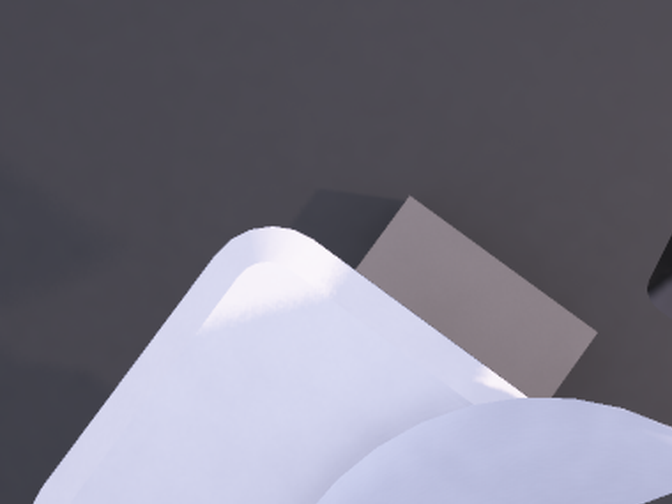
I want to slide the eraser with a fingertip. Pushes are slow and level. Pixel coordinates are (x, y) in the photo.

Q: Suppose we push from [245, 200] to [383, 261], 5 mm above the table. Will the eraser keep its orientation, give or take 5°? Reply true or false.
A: true
